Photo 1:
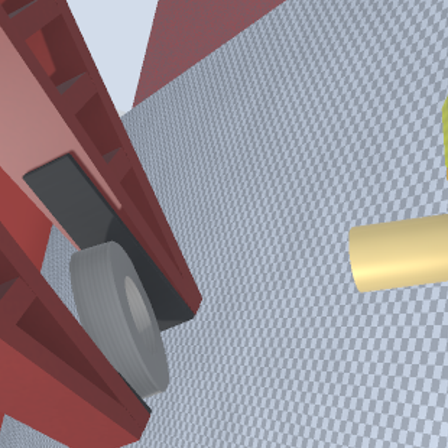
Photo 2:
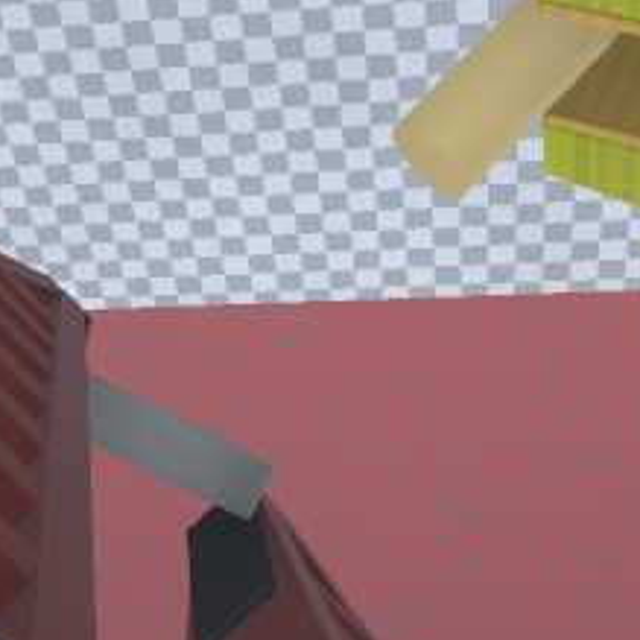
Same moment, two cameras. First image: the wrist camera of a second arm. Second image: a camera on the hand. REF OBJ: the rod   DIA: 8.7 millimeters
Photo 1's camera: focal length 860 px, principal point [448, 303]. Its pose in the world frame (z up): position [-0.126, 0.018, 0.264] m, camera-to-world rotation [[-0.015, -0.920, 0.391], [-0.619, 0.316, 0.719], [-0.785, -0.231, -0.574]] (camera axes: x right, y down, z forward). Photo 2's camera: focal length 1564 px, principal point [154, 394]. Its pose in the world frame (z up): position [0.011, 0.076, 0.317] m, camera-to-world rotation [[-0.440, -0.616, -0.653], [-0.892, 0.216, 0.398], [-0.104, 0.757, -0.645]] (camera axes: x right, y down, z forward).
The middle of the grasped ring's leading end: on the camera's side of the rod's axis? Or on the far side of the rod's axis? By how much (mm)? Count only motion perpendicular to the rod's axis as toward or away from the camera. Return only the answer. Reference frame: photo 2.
4.5 mm to the far side
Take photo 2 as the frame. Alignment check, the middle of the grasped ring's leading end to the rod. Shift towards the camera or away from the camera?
Towards
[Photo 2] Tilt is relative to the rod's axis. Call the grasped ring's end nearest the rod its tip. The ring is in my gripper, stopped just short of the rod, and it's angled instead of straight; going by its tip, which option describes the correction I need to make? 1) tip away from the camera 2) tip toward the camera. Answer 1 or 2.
1
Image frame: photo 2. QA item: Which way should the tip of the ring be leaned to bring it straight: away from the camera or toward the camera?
The tip should be leaned 4° away from the camera.
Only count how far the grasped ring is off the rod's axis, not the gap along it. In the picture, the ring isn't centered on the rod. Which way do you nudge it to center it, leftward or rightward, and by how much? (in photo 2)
Rightward, 1.4 mm
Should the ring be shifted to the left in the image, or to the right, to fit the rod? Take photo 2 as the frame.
It should be shifted to the right.
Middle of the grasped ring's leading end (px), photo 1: [141, 316]
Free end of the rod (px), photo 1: [357, 259]
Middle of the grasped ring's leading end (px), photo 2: [163, 413]
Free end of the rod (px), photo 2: [428, 162]
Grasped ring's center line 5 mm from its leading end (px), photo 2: [138, 463]
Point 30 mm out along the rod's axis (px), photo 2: [193, 404]
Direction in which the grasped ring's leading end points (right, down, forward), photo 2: [0.44, -0.90, 0.04]
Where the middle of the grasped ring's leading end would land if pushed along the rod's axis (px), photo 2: [405, 163]
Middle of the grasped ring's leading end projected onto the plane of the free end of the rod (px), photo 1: [365, 286]
